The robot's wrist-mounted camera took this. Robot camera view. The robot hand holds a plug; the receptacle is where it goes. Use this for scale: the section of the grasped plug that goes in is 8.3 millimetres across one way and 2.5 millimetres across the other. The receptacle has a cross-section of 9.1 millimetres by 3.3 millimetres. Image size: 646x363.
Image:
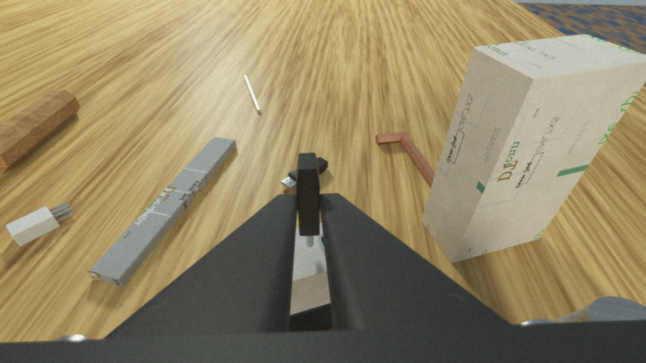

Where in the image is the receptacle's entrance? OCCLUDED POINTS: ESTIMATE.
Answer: (327, 244)

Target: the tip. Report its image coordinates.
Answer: (309, 238)

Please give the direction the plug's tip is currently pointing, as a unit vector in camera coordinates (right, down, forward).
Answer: [0.00, 0.76, 0.65]

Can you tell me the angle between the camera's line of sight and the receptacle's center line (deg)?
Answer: 38

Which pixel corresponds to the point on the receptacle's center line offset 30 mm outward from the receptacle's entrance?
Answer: (329, 184)

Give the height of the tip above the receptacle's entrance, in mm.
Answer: 5.1

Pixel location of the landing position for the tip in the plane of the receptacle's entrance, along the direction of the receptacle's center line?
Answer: (310, 247)

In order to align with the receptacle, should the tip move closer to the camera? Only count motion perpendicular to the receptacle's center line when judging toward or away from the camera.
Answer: No

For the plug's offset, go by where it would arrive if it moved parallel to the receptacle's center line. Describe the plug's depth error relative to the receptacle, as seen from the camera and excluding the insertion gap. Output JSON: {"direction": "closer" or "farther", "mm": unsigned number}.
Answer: {"direction": "closer", "mm": 1.0}

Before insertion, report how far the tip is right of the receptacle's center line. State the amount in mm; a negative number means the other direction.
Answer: -6.6

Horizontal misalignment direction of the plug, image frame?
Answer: left

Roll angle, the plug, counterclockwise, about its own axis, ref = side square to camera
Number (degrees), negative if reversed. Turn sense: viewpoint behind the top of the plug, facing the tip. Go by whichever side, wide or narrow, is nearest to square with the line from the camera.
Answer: -1

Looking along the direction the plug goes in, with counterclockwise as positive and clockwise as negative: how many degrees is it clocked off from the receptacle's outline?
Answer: -15°

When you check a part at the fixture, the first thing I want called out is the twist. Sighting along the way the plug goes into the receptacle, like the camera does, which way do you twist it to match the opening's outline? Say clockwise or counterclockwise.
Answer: counterclockwise
